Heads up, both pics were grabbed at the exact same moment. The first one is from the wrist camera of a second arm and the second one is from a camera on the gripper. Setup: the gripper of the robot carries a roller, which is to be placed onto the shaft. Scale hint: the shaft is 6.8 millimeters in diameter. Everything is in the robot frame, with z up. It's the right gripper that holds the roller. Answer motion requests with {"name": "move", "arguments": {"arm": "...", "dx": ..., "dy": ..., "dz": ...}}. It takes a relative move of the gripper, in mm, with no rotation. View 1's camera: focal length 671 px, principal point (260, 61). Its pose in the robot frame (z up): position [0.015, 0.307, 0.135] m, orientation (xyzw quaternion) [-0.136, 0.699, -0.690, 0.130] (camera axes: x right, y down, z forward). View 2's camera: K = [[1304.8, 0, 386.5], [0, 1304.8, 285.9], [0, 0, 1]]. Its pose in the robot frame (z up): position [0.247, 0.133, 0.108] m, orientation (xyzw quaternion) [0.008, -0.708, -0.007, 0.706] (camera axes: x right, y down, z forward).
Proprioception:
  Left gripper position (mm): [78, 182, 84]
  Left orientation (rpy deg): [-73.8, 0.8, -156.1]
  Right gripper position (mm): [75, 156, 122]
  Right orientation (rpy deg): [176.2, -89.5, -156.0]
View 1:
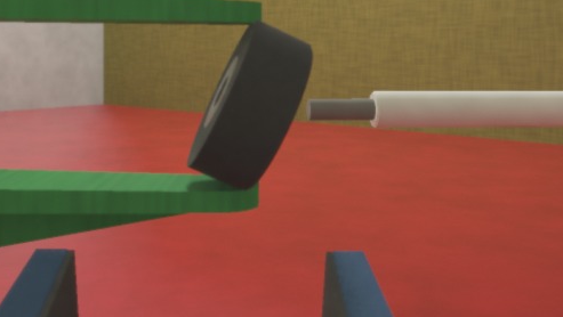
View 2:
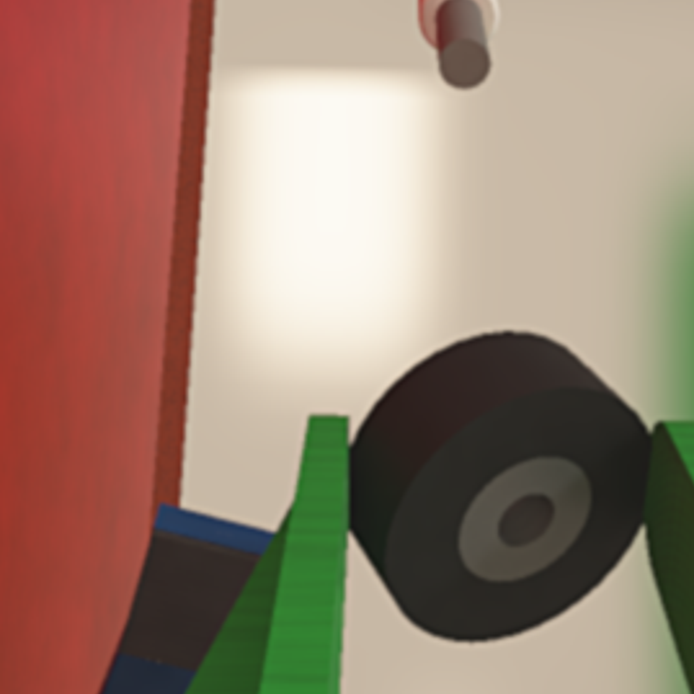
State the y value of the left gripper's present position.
182 mm
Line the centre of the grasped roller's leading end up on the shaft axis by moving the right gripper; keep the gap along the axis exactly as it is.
{"name": "move", "arguments": {"arm": "right", "dx": 23, "dy": -43, "dz": -2}}
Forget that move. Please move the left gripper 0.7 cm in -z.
{"name": "move", "arguments": {"arm": "left", "dx": 0, "dy": 0, "dz": -7}}
